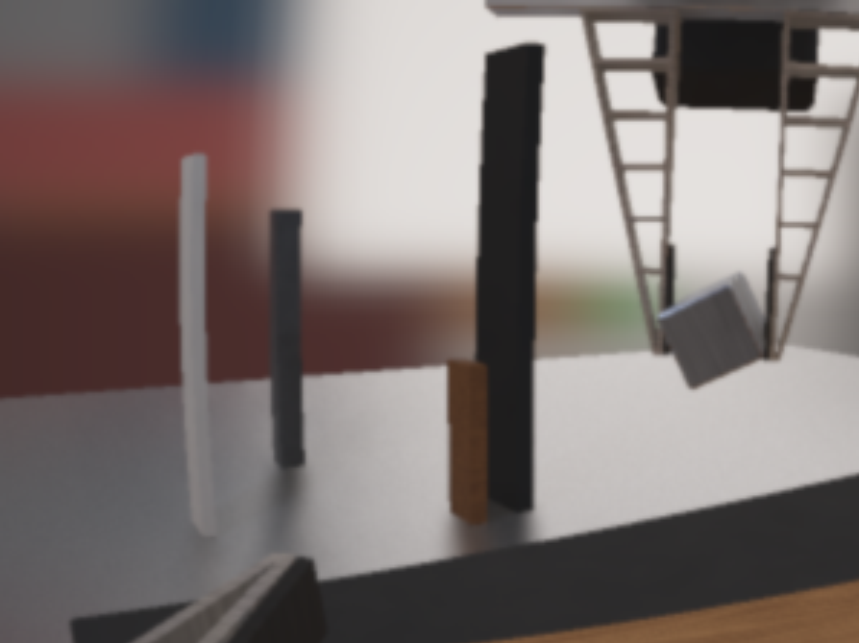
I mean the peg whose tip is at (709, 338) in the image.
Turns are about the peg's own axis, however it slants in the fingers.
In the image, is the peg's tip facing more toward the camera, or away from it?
Toward
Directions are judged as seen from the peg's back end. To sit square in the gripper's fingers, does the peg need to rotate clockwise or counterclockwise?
Counterclockwise
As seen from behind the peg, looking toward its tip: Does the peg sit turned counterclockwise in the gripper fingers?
No
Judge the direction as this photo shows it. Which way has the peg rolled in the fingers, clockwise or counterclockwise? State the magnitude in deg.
Counterclockwise, 27°
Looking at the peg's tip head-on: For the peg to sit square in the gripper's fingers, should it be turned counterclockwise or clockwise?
Clockwise
